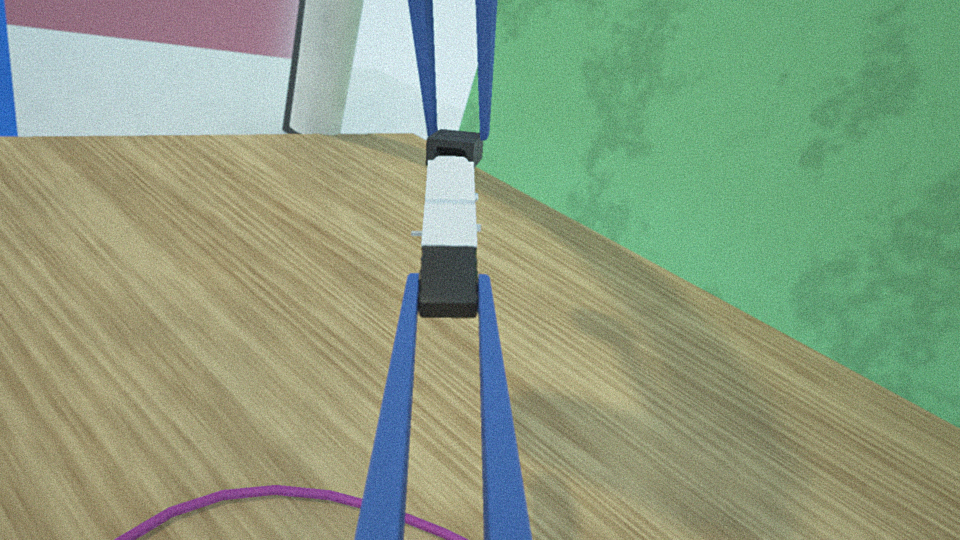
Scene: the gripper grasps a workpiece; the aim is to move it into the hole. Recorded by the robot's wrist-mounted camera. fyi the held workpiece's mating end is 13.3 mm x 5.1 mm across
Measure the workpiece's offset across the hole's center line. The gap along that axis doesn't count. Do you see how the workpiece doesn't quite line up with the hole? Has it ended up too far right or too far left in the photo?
It's ended up too far right.

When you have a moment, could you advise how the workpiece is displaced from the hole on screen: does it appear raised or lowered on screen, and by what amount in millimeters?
Lowered, 1.3 mm

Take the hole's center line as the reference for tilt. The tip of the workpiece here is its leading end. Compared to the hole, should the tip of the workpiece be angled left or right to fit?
Right.

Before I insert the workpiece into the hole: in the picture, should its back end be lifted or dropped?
Lifted

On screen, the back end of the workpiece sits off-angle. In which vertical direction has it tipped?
Down
